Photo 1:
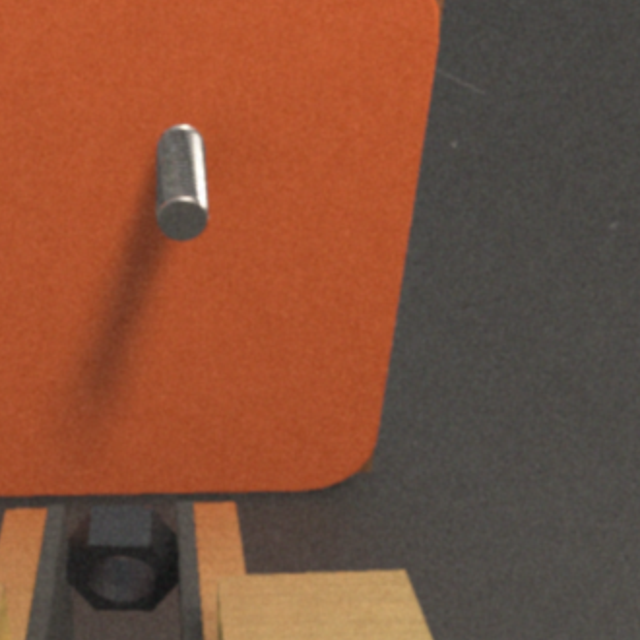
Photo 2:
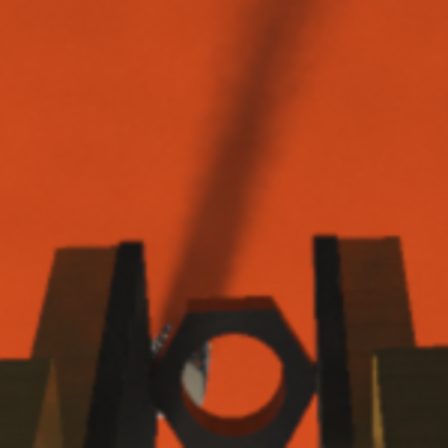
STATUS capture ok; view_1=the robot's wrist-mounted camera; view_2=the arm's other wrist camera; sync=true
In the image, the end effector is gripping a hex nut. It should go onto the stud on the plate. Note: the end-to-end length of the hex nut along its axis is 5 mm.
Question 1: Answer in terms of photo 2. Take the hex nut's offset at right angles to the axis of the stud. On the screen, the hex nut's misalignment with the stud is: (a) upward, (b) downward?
(a) upward

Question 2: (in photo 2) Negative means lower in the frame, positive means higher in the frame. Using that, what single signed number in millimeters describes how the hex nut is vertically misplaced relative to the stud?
+10.4 mm

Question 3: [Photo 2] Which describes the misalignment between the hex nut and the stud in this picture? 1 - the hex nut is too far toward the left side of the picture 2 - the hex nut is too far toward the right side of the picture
2

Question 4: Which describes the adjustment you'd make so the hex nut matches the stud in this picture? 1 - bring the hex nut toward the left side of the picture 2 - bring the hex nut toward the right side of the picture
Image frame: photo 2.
1

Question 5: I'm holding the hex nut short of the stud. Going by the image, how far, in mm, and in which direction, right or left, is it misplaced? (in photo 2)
5.7 mm, right
